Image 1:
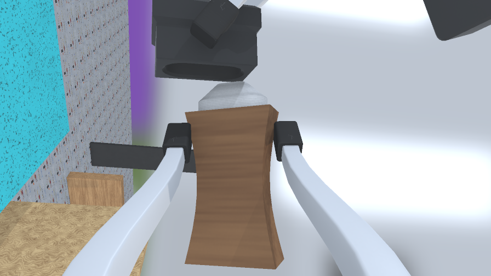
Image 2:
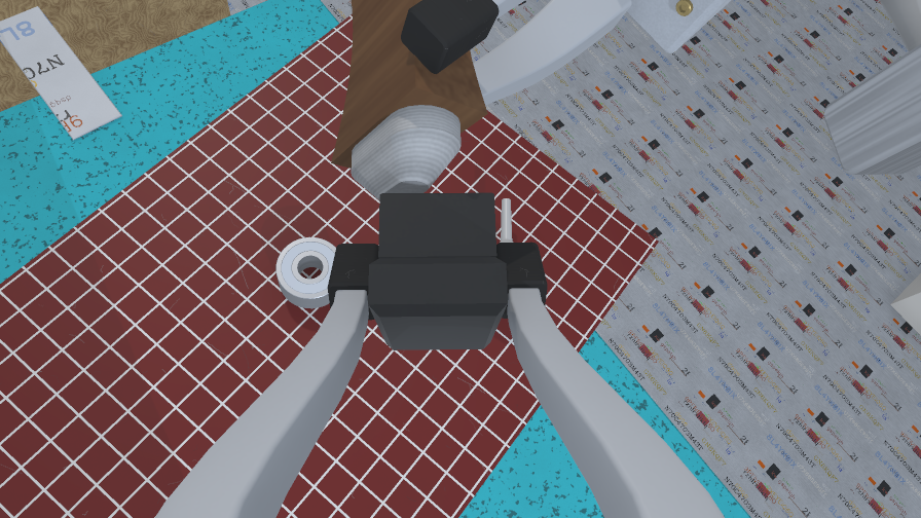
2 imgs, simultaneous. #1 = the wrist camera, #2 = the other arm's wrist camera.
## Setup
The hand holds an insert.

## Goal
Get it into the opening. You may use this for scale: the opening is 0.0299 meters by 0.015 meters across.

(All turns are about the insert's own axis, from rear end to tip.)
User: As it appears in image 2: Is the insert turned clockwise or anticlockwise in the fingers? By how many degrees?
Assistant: 19° clockwise
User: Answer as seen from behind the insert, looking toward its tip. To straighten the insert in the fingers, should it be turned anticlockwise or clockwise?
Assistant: Clockwise
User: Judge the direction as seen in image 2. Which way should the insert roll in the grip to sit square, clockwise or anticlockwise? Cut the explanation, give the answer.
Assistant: Anticlockwise
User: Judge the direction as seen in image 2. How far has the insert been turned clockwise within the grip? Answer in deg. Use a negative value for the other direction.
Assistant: 19
